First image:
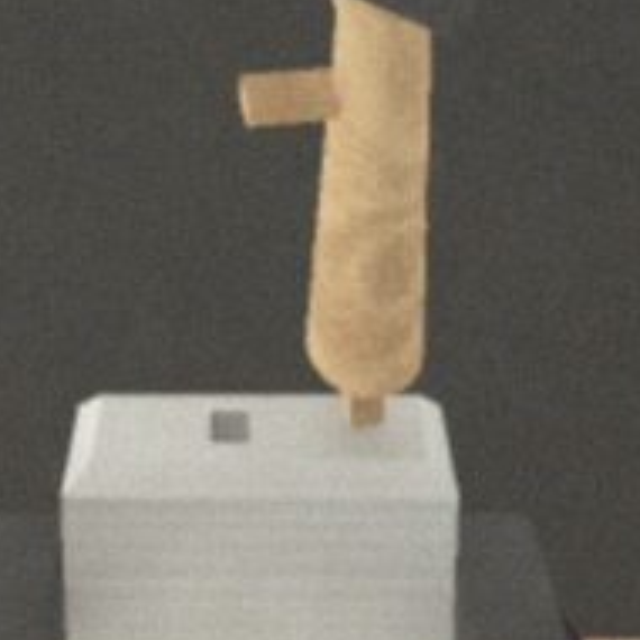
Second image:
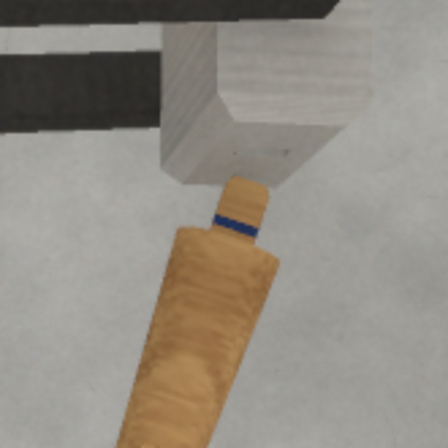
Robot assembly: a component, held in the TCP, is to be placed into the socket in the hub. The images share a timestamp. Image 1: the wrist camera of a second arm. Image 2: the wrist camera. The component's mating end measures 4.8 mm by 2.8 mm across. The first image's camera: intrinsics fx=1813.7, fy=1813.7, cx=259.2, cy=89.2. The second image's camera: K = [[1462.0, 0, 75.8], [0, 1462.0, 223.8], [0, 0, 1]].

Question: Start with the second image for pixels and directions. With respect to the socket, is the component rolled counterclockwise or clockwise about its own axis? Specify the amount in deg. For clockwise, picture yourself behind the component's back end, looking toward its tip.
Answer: 8° counterclockwise

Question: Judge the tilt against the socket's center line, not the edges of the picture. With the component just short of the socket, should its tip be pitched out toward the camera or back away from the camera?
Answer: Out toward the camera

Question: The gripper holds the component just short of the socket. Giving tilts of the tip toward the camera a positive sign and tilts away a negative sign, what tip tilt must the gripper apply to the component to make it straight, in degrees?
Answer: +4°

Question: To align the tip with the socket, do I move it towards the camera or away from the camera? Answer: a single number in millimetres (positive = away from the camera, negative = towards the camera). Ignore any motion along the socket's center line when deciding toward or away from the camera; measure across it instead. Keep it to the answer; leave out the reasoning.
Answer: -9.9

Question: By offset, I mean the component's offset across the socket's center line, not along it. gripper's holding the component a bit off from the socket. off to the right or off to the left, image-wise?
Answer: to the left

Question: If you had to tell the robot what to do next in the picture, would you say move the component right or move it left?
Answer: I'd say move it right.

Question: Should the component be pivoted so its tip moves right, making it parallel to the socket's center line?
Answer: No

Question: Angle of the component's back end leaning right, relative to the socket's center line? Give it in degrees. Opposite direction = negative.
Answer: -18
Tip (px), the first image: [360, 410]
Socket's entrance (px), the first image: [231, 426]
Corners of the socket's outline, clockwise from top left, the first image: [211, 410], [252, 410], [252, 442], [209, 442]
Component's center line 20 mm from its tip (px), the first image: [372, 211]
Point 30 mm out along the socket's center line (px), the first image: [229, 49]
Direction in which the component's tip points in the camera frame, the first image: [-0.01, 0.81, 0.59]
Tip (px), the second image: [249, 183]
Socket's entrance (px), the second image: [262, 152]
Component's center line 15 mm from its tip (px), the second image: [204, 318]
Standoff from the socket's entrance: 0.8 mm
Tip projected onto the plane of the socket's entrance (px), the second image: [249, 176]
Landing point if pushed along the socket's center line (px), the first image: [360, 419]

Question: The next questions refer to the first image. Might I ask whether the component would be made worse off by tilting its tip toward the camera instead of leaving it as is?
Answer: No

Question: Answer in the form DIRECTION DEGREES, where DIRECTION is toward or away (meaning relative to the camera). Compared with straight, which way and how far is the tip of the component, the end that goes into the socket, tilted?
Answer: away 19
